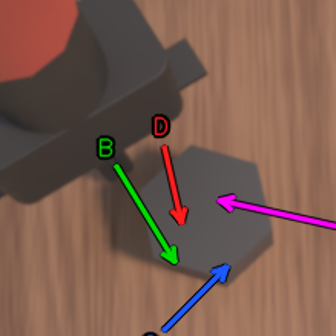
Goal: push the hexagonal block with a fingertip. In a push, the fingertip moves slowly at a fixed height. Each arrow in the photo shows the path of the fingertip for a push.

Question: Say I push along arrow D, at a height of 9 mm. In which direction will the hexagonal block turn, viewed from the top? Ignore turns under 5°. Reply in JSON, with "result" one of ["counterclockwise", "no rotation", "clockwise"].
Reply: {"result": "counterclockwise"}
